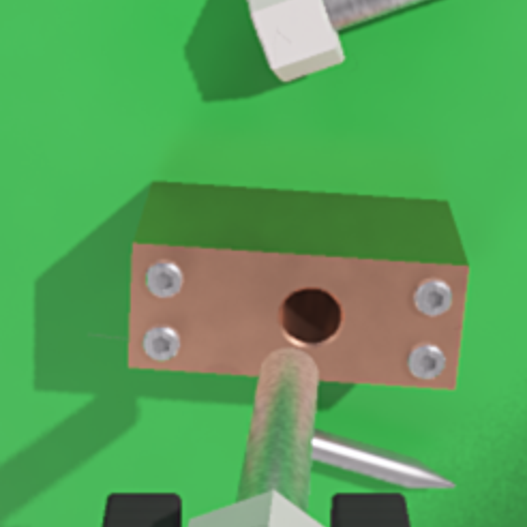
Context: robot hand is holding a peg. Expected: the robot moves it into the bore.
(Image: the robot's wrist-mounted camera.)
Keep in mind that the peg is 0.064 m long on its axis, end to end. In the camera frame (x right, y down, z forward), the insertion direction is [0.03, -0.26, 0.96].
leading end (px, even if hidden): (289, 373)
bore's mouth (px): (311, 317)
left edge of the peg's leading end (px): (264, 372)
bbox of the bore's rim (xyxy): [280, 289, 341, 345]
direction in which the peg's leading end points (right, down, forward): [0.08, -0.17, 0.98]
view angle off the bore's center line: 27.2°
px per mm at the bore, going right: 6.0
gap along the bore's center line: 14.3 mm
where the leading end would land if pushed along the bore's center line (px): (289, 329)
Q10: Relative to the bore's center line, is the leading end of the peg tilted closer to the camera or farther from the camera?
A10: farther
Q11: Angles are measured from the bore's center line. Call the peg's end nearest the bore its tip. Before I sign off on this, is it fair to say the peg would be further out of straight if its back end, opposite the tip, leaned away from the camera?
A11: No
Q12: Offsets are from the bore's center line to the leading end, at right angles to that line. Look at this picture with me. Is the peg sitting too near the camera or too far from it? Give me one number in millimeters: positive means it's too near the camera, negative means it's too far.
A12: -2.2 mm
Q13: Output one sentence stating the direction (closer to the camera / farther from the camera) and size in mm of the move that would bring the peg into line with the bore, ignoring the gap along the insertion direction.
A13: Move it 2.2 mm closer to the camera.
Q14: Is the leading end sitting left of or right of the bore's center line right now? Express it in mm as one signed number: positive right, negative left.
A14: -3.6
